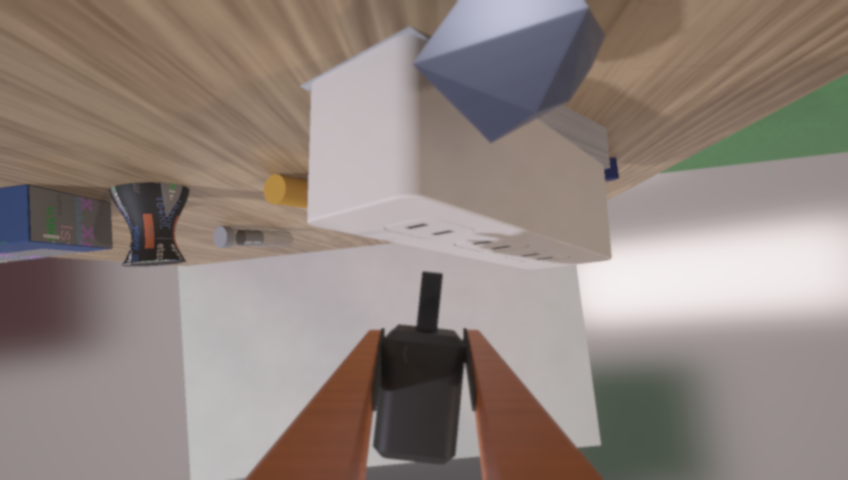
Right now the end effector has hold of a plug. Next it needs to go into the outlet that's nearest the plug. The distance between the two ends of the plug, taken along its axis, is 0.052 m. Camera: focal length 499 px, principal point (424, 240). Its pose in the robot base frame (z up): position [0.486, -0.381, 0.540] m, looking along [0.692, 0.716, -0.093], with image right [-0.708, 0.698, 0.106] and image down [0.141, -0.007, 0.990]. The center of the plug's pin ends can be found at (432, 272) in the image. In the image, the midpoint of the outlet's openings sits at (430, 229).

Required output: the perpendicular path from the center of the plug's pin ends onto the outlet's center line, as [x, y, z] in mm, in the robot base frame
[-0.1, -0.7, -0.1]

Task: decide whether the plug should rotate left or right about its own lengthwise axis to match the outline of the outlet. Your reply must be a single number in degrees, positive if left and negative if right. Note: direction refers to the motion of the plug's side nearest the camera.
+40

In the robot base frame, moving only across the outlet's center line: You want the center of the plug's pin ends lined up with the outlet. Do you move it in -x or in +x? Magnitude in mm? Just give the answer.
-x, 0.1 mm

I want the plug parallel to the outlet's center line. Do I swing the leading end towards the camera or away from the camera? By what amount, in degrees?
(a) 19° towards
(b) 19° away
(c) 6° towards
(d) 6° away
d

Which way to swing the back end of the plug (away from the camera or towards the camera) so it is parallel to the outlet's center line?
Towards

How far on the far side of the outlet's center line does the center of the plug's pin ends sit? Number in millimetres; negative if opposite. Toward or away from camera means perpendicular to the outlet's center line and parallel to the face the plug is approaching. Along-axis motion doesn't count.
+0.6

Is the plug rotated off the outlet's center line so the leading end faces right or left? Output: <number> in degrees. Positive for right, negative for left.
+7

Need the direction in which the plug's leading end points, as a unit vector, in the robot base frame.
[-0.15, 0.15, -0.98]

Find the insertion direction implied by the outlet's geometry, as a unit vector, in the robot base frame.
[0.01, 0.14, -0.99]
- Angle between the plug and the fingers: 66°
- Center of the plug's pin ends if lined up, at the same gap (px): (430, 272)
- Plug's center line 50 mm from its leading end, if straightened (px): (435, 445)
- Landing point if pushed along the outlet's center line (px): (431, 230)
